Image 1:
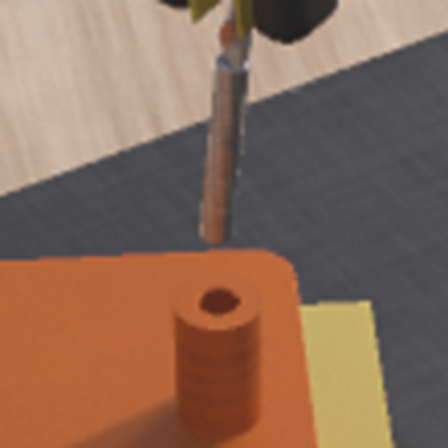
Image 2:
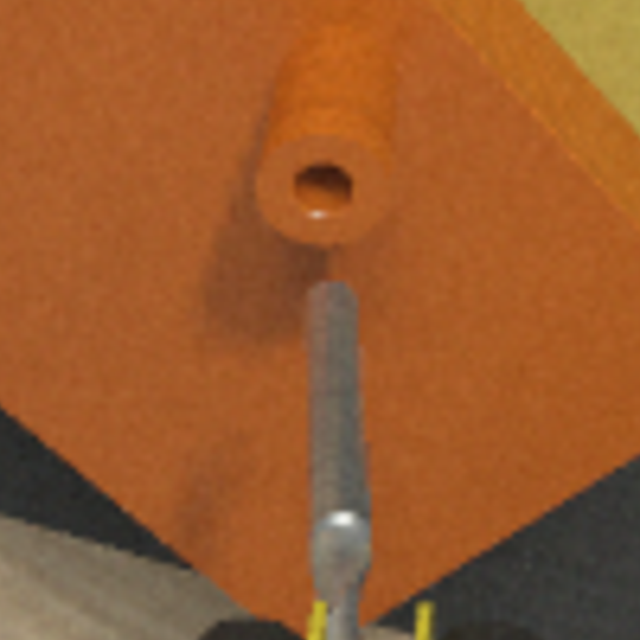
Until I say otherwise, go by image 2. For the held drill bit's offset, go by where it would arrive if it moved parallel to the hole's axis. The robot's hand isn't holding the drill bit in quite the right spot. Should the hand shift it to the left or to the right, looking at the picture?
It should shift it to the left.
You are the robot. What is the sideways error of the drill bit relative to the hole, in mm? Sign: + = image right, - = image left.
+1.8 mm
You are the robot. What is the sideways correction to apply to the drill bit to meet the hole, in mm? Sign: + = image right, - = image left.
-1.8 mm
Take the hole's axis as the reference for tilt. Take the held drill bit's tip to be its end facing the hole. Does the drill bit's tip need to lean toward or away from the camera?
It needs to lean toward the camera.
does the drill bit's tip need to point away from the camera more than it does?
no
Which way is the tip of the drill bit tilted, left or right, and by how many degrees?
Left, 5.5 degrees
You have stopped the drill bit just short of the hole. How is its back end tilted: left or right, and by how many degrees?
Right, 5.5°
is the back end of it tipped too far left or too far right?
right
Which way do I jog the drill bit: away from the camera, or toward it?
toward
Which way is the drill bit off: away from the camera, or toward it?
away
